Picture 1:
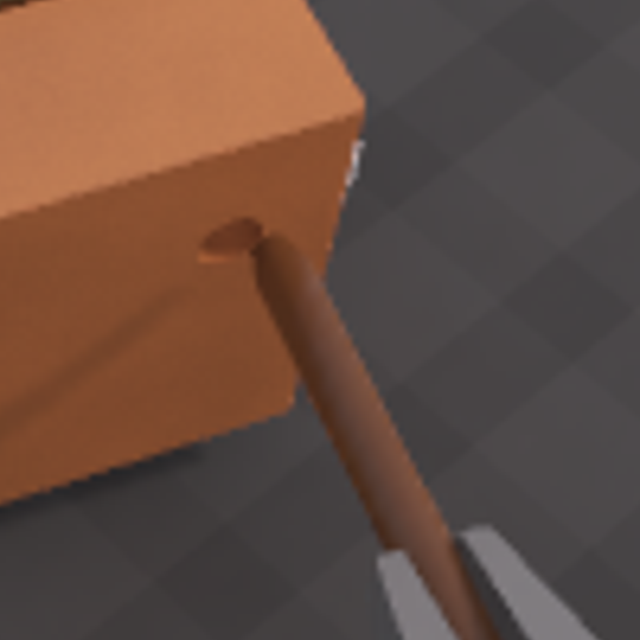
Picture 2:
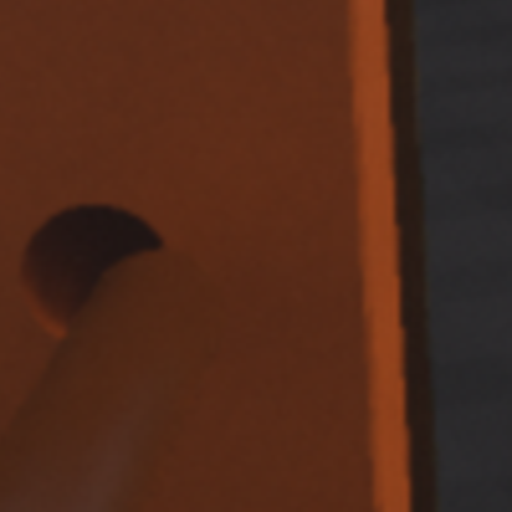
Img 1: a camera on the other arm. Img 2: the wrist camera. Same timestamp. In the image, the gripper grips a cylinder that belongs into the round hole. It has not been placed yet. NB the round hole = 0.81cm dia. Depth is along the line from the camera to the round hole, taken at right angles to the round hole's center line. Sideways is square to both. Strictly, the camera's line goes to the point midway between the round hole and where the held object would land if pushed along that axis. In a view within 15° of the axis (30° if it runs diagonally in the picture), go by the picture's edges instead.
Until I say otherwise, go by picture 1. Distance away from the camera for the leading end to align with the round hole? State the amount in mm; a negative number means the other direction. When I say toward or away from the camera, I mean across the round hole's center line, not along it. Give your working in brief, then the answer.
Picture 1: leading end at [269, 246], round hole at [230, 241]
Picture 2: leading end at [171, 291], round hole at [97, 276]
Let g be the gap along the axis, d the offset away from picture 1's camera, and s the offset to the right in picture 1
s ≈ 3.7 mm
In picture 1 it looks 2.6 mm out along the axis: 0.87 g + 0.49 d = 2.6
In picture 2 it looks 3.8 mm across the axis (right is positive): 0.79 d + 0.61 s = 3.8
Solving: g = 1.9 mm, d = 2.0 mm
So: -2.0
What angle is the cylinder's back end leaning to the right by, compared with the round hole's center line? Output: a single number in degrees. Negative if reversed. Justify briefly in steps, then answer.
Leading end at [269, 246]
50 mm back along its center line: [453, 616]
If it were straight, that would be at [470, 610]
The difference has a component of 17.3 px to the left
At about 9.51 px/mm, that's 17.3 / 9.51 = 1.8 mm
Its back end leans asin(1.8 / 50) = 2° that way, so its leading end points to the right
So: -2
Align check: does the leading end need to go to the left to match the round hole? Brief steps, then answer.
Leading end at [269, 246], round hole at [230, 241]
Gap along the axis ≈ 1.9 mm
Pushed straight in, it lands at [262, 233]
Its miss has a component of 31.8 px to the right
Scale that way ≈ 8.66 px/mm
Offset = 31.8 / 8.66 = 3.7 mm
So: yes
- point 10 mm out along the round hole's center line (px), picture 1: [267, 308]
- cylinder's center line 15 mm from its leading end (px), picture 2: [118, 390]
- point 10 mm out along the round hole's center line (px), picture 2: [65, 337]
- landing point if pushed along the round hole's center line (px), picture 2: [175, 280]
